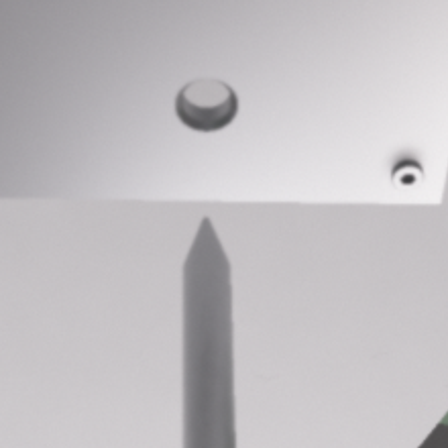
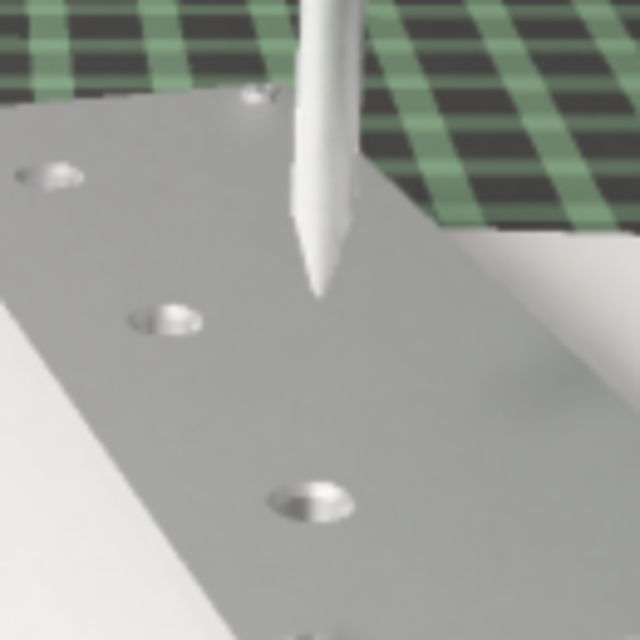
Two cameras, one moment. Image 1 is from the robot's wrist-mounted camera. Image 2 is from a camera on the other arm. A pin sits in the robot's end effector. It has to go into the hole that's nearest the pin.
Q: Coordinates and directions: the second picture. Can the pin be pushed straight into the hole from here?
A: Yes. It's lined up and straight, so push it straight in.
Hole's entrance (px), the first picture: (206,105)
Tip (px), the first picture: (206,219)
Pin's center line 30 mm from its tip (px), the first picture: (208,399)
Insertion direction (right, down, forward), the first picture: [0.01, -0.83, 0.55]
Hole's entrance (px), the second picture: (310,502)
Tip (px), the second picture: (319,295)
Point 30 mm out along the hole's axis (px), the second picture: (322,221)
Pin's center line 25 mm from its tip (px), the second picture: (331,47)
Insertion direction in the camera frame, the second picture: [-0.03, 0.90, 0.43]
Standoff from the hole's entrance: 22.3 mm
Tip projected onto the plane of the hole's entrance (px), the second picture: (310,502)
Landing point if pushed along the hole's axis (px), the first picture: (206,105)
